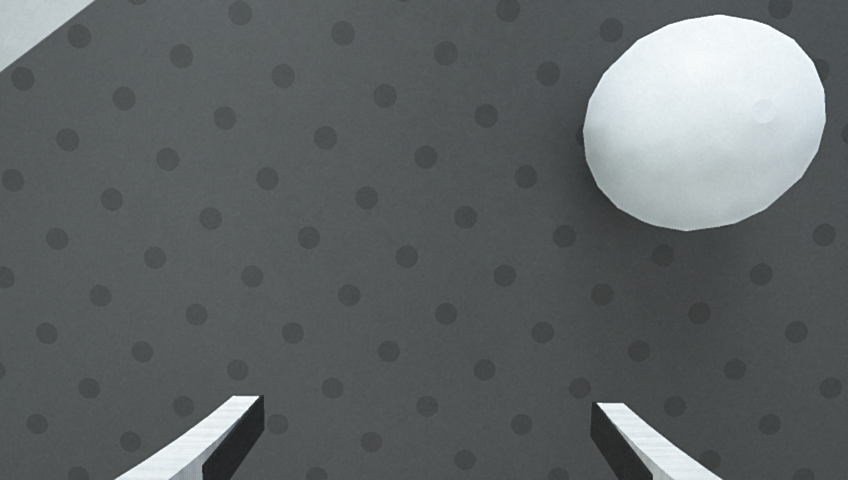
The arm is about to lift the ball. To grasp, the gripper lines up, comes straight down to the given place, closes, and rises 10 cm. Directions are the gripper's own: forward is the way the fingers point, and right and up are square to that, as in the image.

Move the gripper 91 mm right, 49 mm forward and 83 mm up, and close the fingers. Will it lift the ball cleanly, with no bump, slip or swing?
Yes.

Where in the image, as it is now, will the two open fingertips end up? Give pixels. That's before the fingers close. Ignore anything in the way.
[575, 118] and [823, 121]

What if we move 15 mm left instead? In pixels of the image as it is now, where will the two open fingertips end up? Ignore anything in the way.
[205, 411] and [530, 417]

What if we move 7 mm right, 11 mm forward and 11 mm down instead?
[305, 429] and [601, 435]

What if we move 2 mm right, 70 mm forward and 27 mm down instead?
[330, 394] and [533, 398]

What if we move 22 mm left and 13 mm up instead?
[175, 361] and [504, 367]

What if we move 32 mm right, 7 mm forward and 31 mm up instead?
[392, 290] and [711, 295]
